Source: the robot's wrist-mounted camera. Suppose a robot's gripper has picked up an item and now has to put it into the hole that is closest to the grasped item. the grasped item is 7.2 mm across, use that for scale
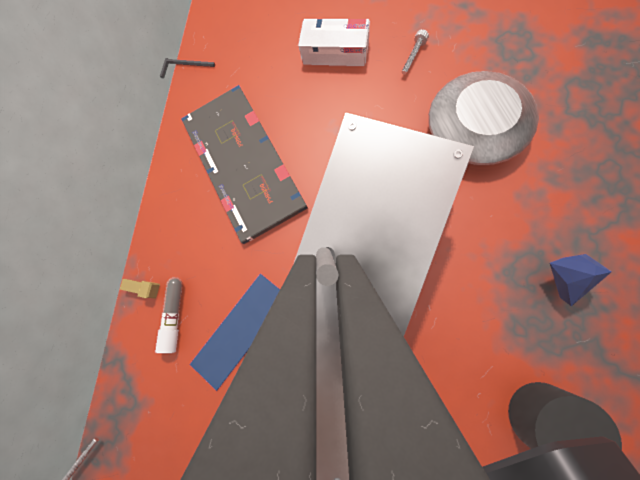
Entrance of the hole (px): [327, 254]
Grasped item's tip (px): [323, 254]
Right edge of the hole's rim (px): [334, 254]
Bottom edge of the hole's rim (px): [327, 262]
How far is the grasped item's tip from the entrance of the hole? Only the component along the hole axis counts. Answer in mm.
Hard to tell from nearly end-on: about 0 to 13 mm. A look from the side would settle it.
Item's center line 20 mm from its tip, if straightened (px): [315, 254]
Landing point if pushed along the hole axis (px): [327, 254]
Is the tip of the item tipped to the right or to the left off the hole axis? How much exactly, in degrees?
12° left
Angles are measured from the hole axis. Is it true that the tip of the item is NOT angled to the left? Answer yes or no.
no
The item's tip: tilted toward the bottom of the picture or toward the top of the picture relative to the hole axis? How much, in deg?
8° up
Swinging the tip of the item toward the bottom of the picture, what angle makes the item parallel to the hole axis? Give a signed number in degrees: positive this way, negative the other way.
+8
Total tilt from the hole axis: 14°
